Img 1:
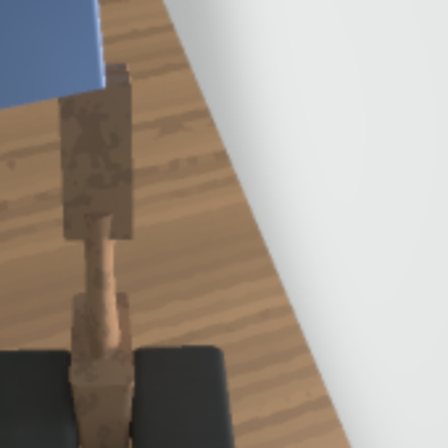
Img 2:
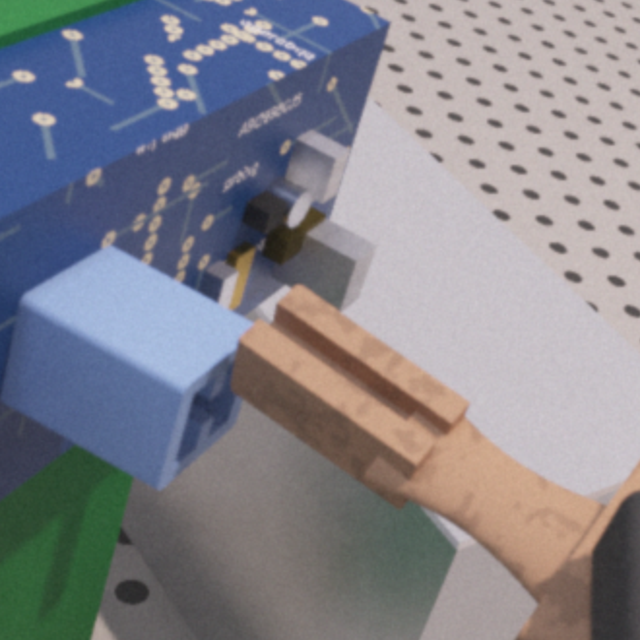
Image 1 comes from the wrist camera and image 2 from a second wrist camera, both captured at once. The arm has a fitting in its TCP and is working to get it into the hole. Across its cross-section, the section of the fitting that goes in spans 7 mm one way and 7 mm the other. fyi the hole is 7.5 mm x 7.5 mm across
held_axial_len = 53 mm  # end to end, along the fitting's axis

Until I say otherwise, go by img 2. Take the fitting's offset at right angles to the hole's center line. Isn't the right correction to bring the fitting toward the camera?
No
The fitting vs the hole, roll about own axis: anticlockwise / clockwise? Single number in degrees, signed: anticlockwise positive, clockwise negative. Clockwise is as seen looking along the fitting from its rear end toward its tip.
18.4
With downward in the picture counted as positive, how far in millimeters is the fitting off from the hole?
-6.6 mm
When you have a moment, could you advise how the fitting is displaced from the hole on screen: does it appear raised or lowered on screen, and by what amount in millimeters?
Raised, 6.6 mm
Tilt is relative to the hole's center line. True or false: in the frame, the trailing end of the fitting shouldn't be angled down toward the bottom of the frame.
True
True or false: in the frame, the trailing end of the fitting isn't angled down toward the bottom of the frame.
False
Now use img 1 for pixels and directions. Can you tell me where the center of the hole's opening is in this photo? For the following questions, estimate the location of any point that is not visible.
[35, 80]
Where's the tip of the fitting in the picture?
[94, 72]
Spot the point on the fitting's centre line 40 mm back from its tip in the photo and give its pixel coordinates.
[103, 418]
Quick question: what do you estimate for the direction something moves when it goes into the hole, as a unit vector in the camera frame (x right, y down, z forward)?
[-0.09, -0.91, -0.39]
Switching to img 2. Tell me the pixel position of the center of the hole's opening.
[211, 408]
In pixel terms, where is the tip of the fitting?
[263, 335]
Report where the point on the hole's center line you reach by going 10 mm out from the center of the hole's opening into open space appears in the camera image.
[321, 469]
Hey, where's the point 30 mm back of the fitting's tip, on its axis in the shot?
[582, 560]
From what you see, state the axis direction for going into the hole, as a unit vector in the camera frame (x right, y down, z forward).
[-0.88, -0.45, 0.12]
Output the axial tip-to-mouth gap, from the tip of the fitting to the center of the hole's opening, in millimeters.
1.3 mm
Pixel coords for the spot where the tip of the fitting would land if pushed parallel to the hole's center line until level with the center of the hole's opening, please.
[248, 328]
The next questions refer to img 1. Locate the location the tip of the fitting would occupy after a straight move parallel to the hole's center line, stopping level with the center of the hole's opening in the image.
[93, 60]
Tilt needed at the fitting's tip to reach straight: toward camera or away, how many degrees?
Toward, 4.6°
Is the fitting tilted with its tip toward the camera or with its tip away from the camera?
It's tilted 4.6° with its tip away from the camera.
